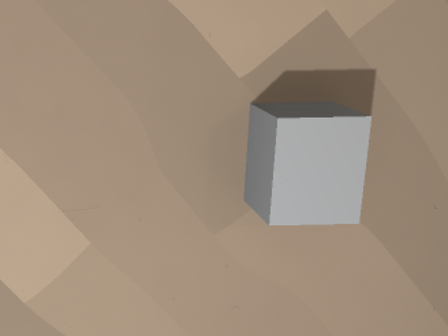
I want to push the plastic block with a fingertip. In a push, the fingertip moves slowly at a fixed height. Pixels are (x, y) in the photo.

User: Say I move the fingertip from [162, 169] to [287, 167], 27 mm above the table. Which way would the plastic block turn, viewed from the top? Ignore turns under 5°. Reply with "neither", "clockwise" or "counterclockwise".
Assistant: neither
